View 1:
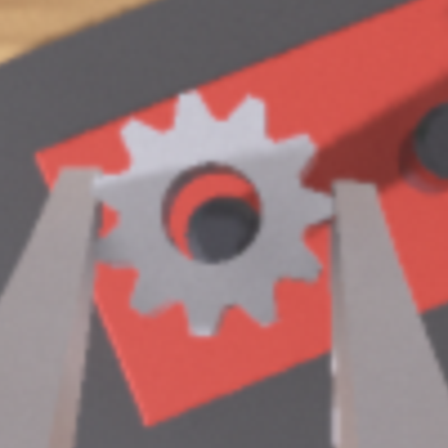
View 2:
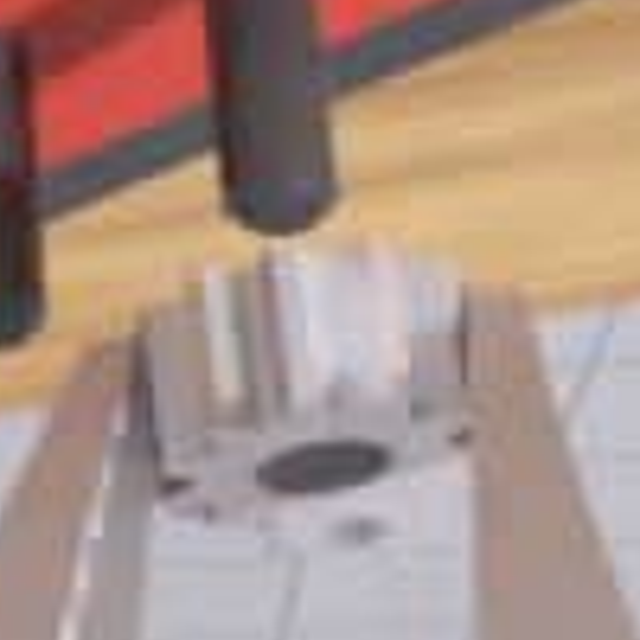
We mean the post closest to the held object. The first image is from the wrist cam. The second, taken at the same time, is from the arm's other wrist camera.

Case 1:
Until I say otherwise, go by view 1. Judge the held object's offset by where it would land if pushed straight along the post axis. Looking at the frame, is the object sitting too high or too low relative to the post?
Too high

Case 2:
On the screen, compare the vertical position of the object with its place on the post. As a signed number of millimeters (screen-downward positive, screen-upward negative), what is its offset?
-1 mm

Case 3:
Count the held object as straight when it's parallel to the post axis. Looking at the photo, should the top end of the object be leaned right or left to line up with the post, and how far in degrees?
Right, 2°

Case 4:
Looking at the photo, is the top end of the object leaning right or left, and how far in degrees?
Left, 2°
